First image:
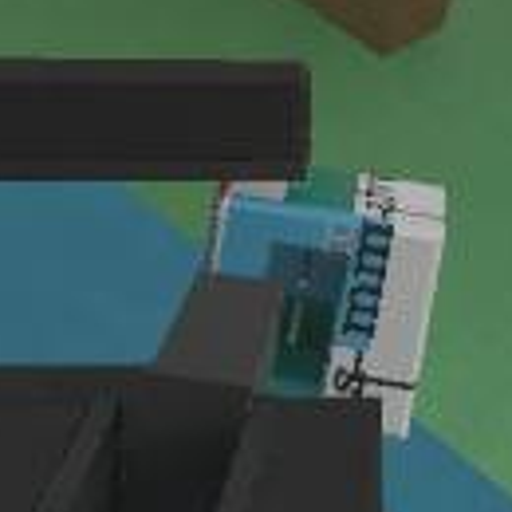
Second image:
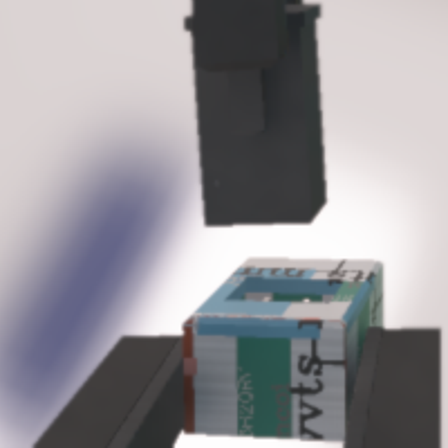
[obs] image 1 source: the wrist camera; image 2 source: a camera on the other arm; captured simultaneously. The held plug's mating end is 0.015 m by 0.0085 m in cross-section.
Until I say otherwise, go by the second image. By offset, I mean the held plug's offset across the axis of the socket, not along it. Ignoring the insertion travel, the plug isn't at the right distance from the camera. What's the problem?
It's too close to the camera.
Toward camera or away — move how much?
5.1 mm away from the camera.
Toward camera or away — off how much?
5.1 mm toward the camera.
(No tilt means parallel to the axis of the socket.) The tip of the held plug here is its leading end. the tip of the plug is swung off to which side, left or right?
right
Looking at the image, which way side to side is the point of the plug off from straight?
Right
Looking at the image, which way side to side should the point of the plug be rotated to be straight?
Left
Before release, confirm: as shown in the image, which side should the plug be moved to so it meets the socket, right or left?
Right
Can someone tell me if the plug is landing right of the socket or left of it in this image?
It's landing left of it.
